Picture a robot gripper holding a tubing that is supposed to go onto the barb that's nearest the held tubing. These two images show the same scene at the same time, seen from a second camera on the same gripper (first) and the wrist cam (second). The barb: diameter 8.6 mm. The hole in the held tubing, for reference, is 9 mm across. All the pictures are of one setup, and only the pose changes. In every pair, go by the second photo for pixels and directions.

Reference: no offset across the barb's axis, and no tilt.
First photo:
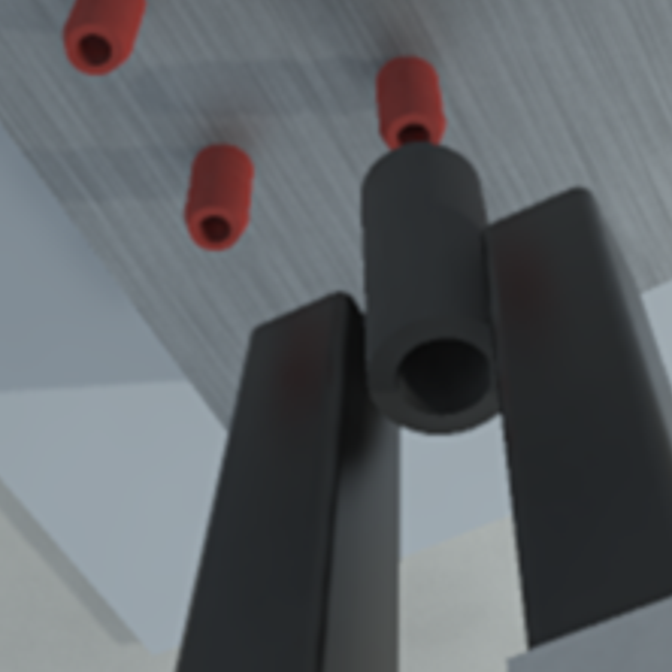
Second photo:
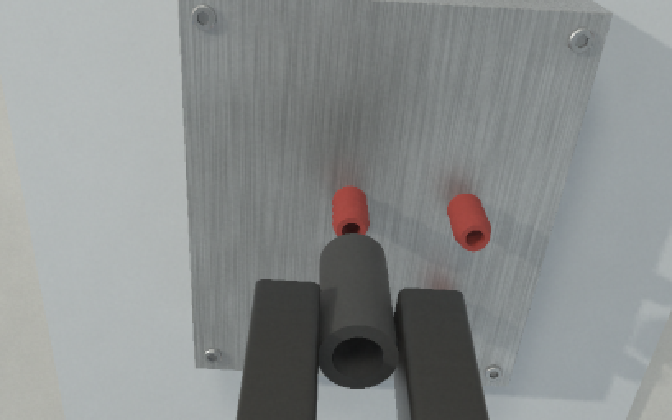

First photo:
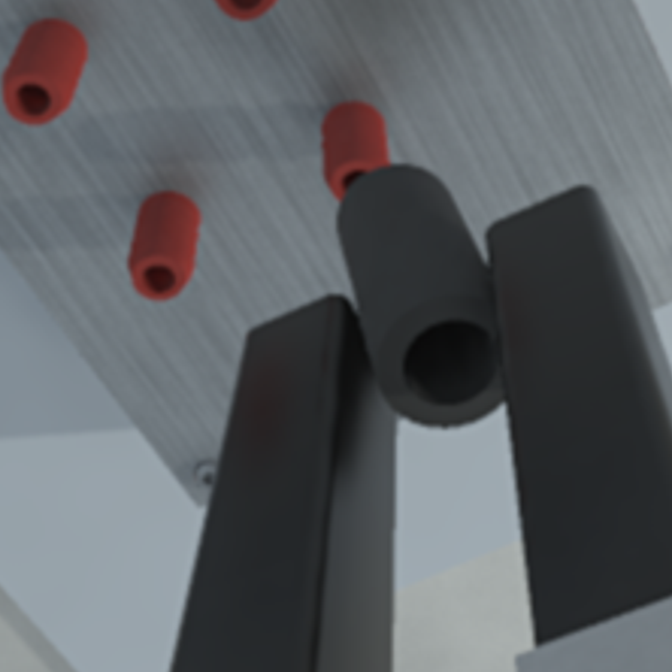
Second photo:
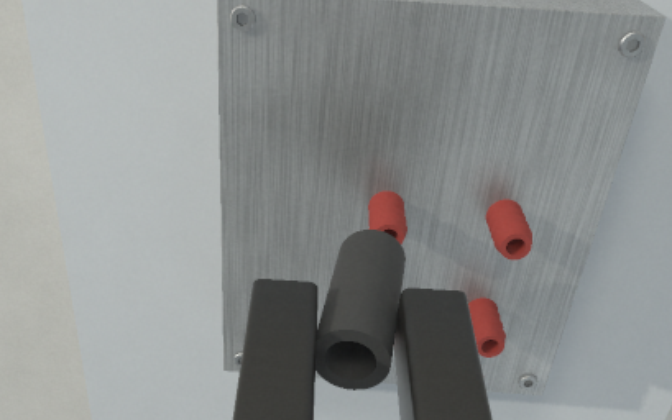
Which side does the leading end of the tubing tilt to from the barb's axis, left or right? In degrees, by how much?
Right, 8 deg

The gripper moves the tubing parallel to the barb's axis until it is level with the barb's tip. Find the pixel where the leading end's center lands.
[371, 233]

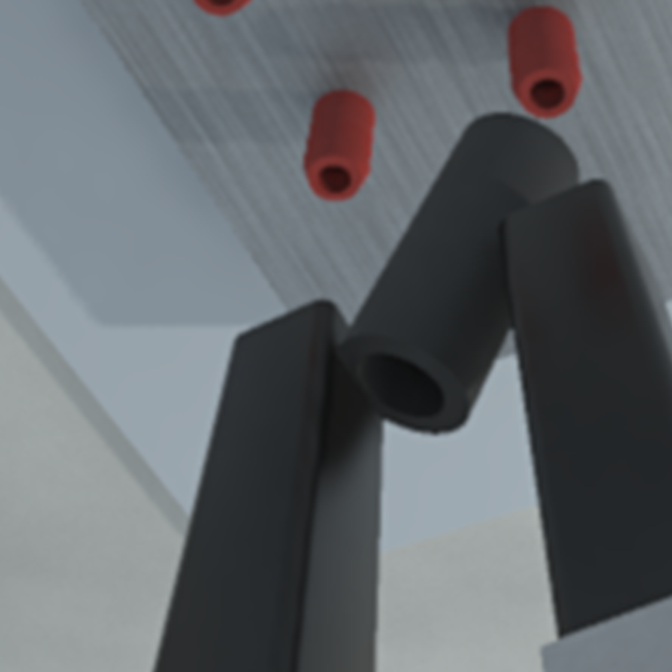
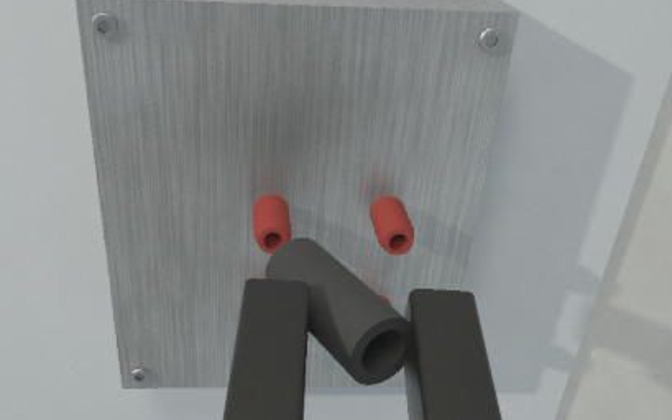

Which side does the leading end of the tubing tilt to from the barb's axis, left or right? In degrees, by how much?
Left, 25 deg

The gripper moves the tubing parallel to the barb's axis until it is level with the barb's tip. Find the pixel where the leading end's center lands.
[291, 240]
